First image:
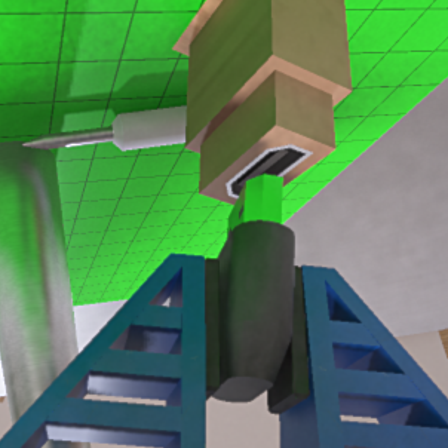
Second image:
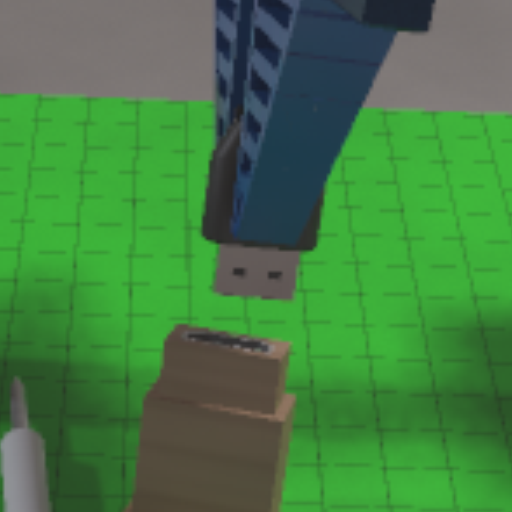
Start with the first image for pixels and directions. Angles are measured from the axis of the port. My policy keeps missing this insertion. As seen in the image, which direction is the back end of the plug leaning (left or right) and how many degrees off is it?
Left, 3 degrees
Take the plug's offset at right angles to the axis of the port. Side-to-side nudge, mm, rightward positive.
2 mm
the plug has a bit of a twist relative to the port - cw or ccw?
ccw
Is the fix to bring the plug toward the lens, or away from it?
Away from the lens, 4 mm.
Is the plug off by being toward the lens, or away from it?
Toward the lens, 4 mm.
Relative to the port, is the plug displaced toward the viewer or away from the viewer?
Toward the viewer
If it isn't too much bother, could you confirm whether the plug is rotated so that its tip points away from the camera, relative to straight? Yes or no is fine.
Yes
